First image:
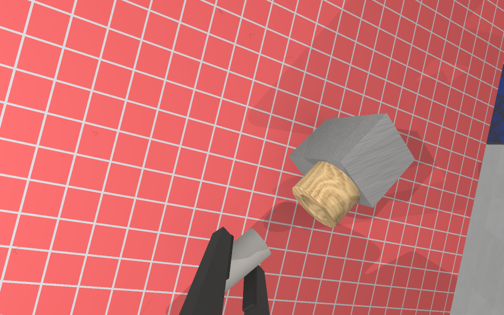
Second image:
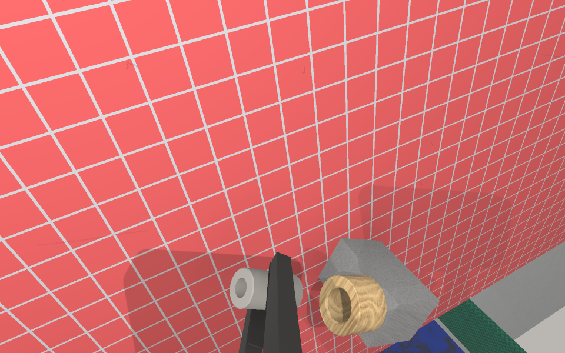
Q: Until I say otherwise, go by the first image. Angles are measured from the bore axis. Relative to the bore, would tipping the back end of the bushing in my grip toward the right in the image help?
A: Yes

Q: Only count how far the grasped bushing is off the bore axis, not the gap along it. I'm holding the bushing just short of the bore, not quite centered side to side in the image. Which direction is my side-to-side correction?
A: Rightward.

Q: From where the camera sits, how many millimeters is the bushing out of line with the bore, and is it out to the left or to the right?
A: 7.8 mm, to the left

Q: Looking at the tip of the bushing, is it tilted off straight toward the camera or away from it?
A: Away

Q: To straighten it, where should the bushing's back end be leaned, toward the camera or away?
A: It should be leaned away from the camera.
